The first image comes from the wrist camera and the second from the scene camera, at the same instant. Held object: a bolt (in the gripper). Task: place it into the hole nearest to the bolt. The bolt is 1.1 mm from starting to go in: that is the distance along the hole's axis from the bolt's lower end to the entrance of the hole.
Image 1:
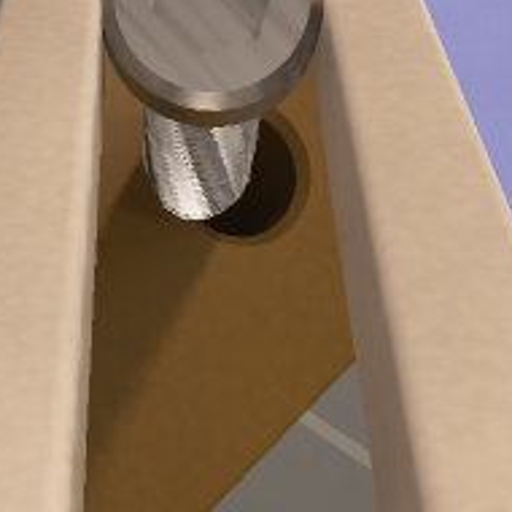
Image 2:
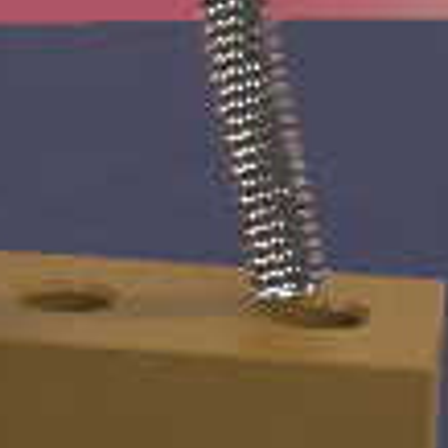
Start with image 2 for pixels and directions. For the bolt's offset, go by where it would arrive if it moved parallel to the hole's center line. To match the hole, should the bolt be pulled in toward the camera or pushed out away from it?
Pulled in
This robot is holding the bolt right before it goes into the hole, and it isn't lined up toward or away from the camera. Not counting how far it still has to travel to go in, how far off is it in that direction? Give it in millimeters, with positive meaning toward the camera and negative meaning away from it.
-2.6 mm
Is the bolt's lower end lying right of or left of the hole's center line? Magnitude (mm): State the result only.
2.7 mm left
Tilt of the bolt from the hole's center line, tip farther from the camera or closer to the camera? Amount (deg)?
8° closer
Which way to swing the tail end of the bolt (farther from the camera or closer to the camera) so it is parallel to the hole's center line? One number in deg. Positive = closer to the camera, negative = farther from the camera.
8
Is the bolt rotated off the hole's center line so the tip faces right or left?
right
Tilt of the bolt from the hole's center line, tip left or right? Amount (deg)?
14° right
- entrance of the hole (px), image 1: [240, 169]
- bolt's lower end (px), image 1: [197, 165]
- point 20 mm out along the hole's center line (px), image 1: [324, 95]
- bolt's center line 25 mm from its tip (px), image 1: [203, 95]
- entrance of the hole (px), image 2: [317, 313]
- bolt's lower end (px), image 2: [290, 293]
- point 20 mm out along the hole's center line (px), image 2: [326, 114]
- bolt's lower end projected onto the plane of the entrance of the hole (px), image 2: [290, 304]
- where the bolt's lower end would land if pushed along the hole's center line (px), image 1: [193, 169]
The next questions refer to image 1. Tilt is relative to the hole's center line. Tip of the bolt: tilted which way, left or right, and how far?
15° to the right
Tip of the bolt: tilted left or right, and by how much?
Right by 15°
